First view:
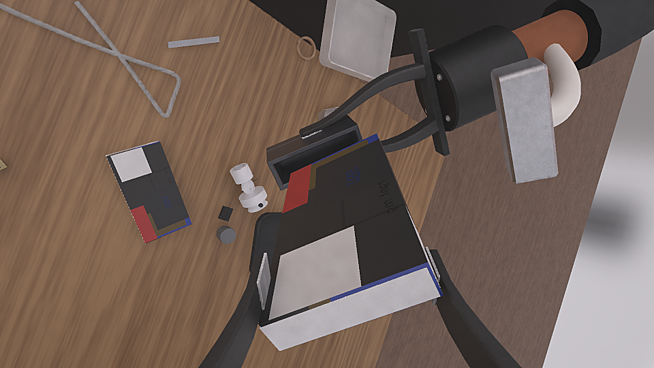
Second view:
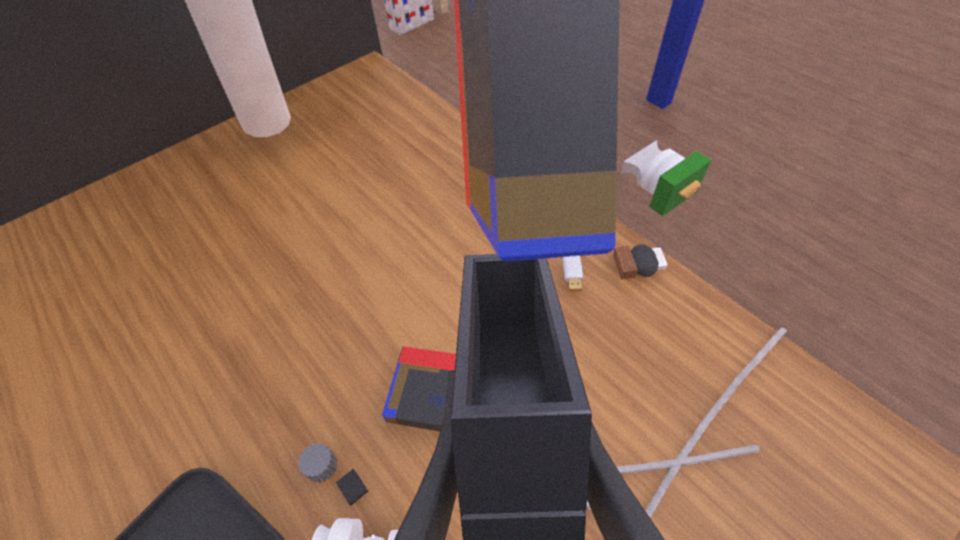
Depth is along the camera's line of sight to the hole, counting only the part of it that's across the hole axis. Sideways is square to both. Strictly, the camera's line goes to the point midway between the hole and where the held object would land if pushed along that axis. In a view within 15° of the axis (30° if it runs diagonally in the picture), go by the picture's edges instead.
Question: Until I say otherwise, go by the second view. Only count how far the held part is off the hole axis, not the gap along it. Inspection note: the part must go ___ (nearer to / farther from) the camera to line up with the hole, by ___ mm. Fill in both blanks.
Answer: Farther from, 10.3 mm
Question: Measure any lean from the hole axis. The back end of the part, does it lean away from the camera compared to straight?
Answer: Yes
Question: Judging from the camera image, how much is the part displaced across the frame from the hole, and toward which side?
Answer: 2.1 mm toward the right
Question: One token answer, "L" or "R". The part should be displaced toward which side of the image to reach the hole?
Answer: L
